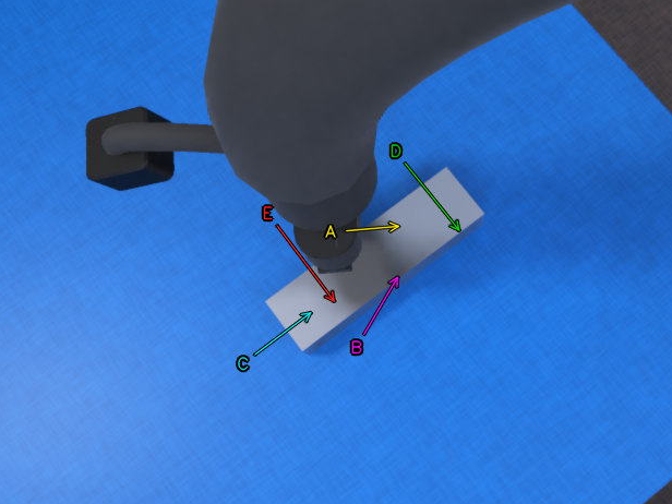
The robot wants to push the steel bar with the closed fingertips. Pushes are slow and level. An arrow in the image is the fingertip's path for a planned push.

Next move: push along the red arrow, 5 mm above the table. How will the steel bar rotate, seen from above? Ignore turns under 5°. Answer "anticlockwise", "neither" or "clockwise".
anticlockwise
